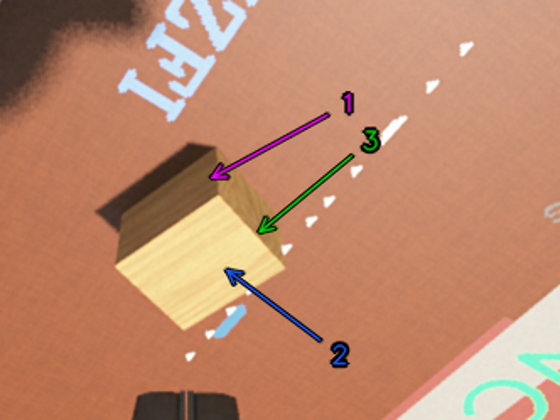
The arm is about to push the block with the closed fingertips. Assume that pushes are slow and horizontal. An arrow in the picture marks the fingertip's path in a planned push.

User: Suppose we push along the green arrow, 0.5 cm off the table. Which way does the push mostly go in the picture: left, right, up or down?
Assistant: left

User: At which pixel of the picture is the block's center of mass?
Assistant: (200, 240)

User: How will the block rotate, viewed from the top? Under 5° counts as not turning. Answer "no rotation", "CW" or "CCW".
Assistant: CW
